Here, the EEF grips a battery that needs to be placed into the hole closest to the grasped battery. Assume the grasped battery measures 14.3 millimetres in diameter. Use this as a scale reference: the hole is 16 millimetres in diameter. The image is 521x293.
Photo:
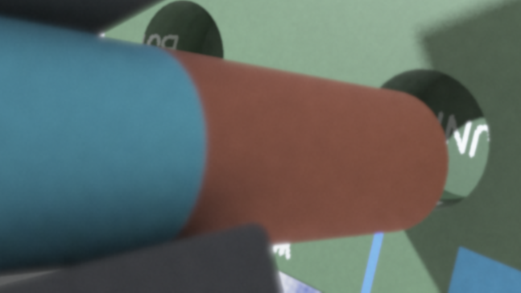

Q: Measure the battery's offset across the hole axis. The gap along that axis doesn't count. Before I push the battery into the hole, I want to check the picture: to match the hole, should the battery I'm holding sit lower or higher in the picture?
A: higher
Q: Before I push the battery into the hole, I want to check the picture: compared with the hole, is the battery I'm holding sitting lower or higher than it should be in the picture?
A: lower
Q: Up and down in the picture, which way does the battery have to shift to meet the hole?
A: Up
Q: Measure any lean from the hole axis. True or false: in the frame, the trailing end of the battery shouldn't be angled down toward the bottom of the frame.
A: False
